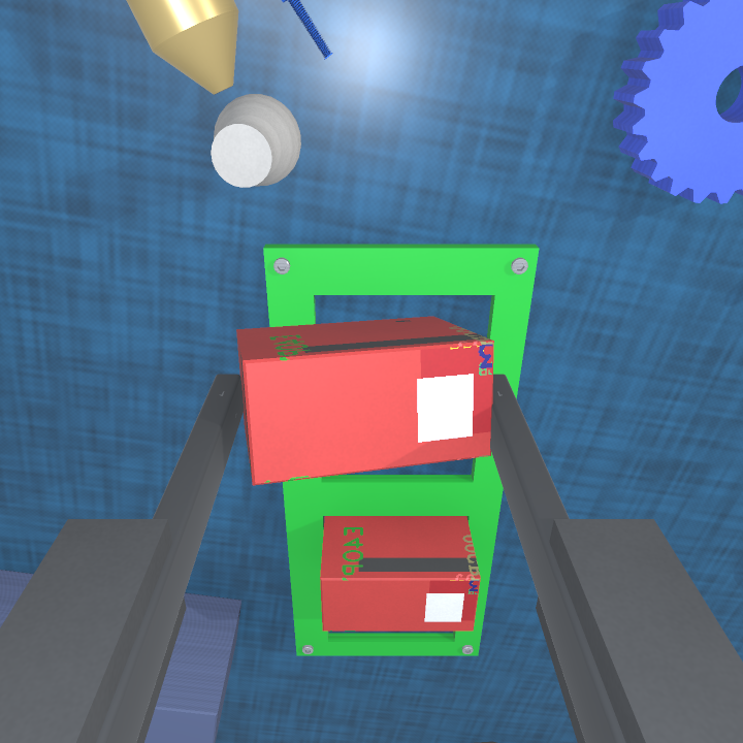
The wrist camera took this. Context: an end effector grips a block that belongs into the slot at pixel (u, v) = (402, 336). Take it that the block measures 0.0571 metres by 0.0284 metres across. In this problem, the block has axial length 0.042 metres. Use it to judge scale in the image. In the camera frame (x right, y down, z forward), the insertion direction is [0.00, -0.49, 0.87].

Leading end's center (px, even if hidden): (340, 370)
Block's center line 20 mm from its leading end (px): (355, 387)
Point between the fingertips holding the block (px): (360, 392)
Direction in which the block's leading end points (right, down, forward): [-0.23, -0.23, 0.95]
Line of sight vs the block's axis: 17°
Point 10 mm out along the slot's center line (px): (404, 350)
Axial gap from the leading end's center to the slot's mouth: 28.0 mm
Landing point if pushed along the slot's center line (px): (342, 330)

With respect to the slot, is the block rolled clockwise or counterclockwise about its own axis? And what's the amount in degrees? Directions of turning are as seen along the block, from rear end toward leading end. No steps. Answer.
0°

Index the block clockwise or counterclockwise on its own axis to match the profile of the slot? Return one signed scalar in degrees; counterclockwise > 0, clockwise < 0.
0

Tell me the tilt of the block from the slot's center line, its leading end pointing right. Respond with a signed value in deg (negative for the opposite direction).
-14

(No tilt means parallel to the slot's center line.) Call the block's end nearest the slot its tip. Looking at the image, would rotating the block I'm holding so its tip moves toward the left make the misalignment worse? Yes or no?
Yes

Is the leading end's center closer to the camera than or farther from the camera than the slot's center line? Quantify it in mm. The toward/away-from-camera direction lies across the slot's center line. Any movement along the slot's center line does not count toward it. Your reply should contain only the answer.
3.5 mm closer

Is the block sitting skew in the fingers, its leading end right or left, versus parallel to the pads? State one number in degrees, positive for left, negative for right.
13

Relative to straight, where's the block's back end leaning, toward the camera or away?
It's leaning toward the camera.

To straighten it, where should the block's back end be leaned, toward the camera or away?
It should be leaned away from the camera.

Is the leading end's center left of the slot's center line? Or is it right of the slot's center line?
Left

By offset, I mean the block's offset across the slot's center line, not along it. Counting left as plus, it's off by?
20.0 mm
